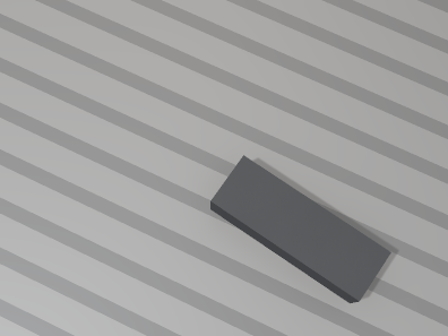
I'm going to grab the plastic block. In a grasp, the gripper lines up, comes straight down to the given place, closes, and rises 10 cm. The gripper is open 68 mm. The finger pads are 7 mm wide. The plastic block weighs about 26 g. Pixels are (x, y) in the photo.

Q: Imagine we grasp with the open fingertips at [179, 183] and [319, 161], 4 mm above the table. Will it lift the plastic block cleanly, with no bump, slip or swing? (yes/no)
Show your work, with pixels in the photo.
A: Way in: clear.
The fingers overlap it by 9 mm from their tips.
They meet a corner or a slope.
That's too steep for friction to hold.
Answer: no
